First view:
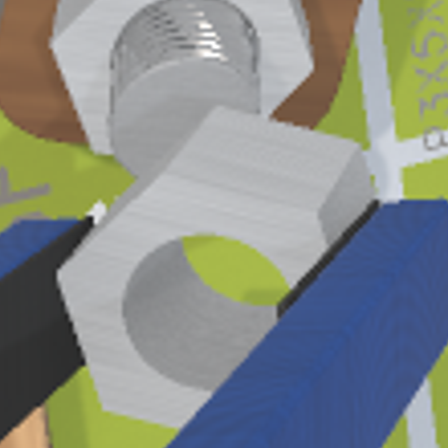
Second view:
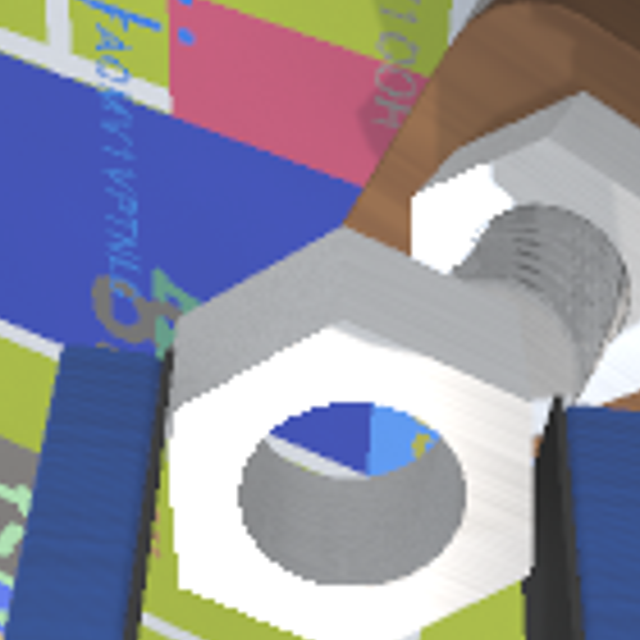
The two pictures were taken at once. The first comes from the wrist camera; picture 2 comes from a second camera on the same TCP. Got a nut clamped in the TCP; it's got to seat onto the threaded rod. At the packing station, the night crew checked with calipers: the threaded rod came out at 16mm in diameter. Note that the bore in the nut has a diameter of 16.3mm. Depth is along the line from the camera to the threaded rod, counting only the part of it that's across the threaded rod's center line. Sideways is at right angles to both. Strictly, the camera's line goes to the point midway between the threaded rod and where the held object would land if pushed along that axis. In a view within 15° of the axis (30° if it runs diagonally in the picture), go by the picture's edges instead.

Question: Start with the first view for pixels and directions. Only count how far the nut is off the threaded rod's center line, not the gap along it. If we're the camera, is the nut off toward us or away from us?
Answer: away from us
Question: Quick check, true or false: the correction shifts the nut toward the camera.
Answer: True
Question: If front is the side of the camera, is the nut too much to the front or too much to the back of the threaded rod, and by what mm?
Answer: Too much to the back, 4 mm.
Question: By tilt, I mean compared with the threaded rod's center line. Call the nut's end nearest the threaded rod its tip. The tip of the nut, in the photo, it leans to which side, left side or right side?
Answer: right
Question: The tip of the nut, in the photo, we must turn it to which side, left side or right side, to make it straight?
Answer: left
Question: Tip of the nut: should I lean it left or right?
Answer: Left.
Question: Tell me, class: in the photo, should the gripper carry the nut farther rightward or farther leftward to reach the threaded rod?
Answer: It should carry it farther leftward.
